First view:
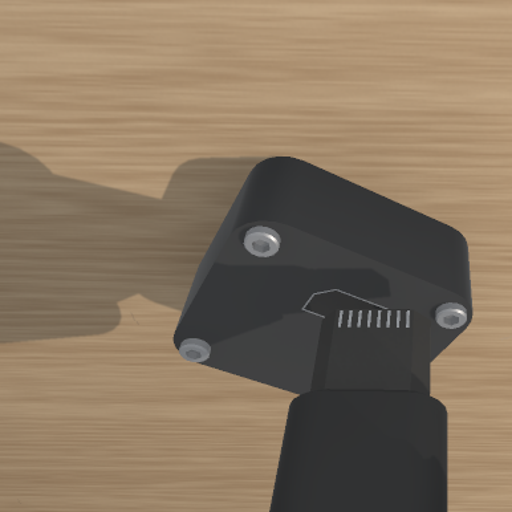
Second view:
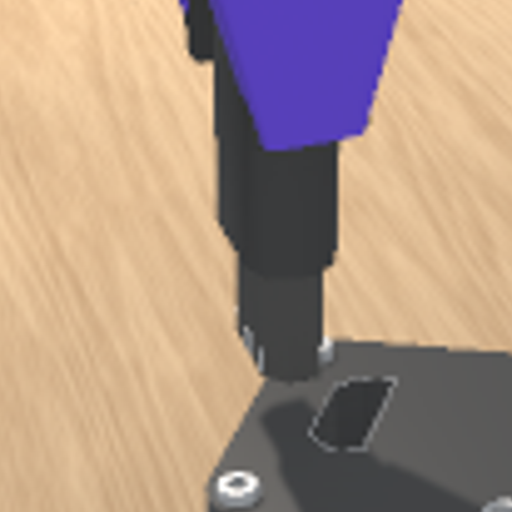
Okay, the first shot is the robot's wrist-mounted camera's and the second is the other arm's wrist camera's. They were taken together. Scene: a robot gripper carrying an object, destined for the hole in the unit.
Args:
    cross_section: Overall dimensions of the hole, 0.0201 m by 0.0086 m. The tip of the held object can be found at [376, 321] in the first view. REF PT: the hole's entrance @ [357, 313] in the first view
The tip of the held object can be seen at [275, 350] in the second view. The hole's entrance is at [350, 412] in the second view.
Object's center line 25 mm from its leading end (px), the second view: [275, 185]
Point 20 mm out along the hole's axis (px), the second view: [346, 287]
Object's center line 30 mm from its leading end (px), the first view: [361, 491]
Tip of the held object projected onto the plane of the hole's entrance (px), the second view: [279, 409]

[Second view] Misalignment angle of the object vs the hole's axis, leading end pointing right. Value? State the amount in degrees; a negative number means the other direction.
-3.4

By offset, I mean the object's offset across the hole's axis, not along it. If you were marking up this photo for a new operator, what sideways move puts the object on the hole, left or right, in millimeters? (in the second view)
Right, 11 mm

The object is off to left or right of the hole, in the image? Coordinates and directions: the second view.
Left

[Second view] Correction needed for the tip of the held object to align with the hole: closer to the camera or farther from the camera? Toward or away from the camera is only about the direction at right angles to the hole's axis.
Closer
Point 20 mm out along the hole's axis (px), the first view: [349, 402]
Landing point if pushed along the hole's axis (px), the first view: [379, 281]

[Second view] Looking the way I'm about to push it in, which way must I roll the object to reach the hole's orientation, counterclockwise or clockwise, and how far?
Clockwise, 32.2°.

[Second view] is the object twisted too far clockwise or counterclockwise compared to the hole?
counterclockwise

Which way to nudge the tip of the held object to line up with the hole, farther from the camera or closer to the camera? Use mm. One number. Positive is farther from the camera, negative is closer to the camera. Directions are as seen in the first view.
10
